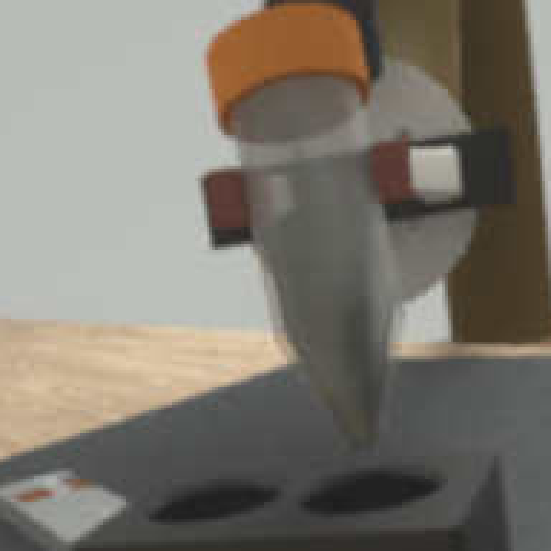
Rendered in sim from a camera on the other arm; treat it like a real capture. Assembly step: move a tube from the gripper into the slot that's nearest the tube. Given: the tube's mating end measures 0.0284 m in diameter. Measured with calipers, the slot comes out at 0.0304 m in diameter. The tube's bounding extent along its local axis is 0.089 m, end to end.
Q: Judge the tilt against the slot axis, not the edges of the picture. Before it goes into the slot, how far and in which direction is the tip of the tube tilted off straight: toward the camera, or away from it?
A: 20° toward the camera
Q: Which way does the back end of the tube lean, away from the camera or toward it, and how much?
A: Away from the camera, 20 degrees.
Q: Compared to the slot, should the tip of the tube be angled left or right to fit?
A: Left.
